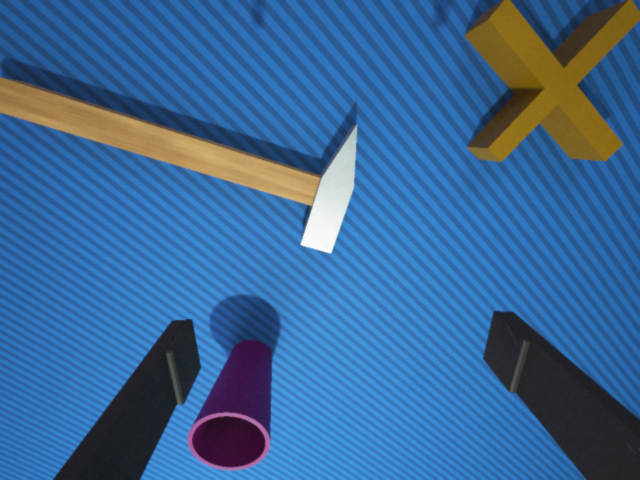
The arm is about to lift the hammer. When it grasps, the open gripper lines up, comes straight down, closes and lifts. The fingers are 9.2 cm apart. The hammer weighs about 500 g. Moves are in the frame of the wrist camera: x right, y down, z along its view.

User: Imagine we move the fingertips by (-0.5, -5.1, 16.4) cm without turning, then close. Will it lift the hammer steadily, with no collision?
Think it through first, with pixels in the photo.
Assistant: Open fingertips: (271, 218) and (375, 217)
Their height above the table: 0.7 cm
Way in: clear.
The fingers overlap it by 1.9 cm from their tips.
Width at the pads: 3.2 cm
Once gripped, the pads press on it head-on.
Weight: about 500 g
Center of mass: (310, 192), 2.6 cm horizontally from the middle of where it's gripped
The pads can hold that.
Answer: Yes.

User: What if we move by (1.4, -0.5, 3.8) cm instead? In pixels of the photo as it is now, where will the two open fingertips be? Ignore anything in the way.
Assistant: (264, 300) and (468, 295)

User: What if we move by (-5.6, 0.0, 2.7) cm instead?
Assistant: (88, 319) and (315, 313)
